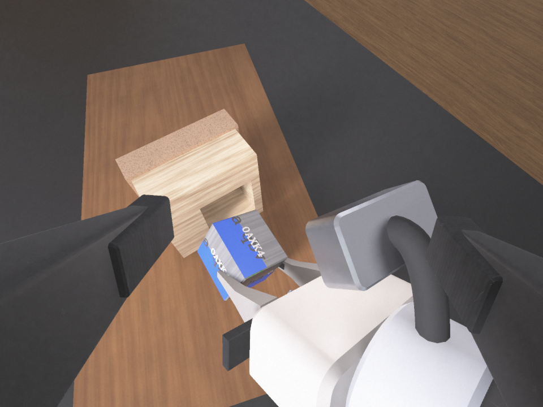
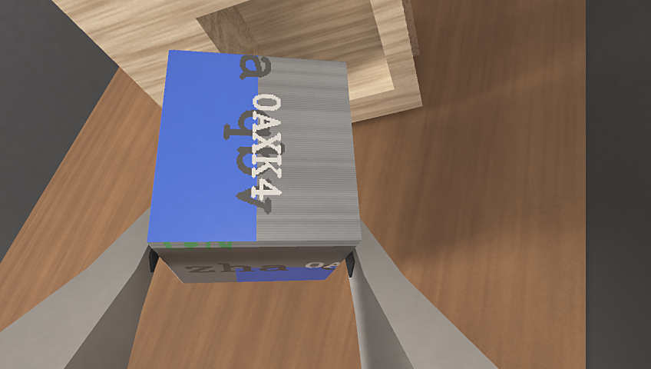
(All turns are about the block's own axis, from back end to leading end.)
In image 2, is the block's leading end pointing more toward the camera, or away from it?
Away
